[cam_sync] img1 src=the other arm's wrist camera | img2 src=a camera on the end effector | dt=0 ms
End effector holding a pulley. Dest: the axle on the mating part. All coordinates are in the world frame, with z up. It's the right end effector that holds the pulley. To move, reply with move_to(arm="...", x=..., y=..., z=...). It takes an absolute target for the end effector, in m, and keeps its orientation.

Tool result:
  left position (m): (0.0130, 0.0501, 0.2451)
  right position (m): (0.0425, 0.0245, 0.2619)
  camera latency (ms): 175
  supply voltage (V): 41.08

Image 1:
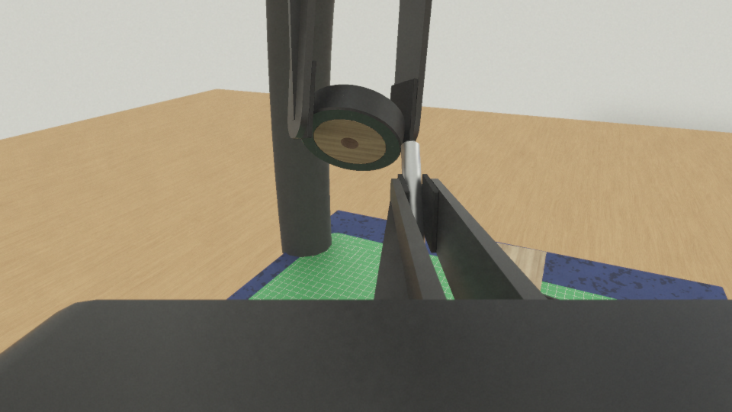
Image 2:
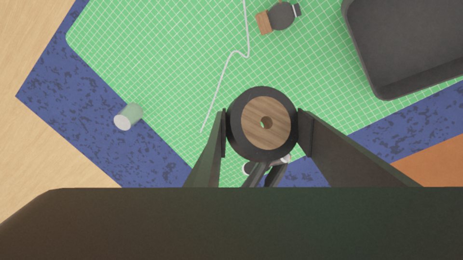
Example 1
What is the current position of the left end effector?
(0.0130, 0.0501, 0.2451)
